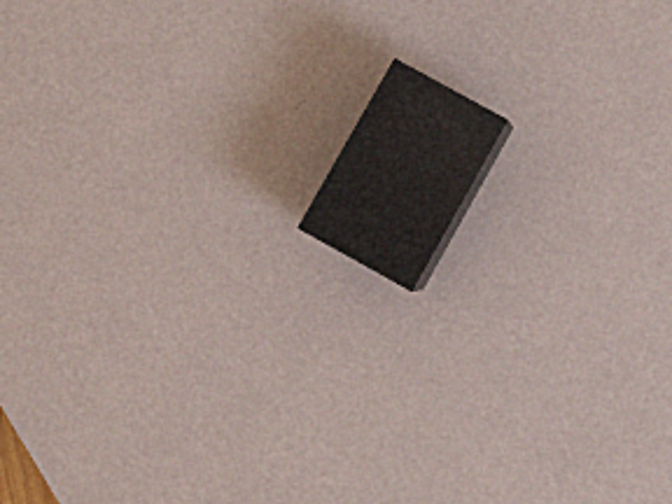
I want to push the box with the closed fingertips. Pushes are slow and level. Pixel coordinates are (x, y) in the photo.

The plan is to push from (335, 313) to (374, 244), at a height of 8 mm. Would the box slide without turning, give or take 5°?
Yes.

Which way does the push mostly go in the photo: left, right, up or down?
up
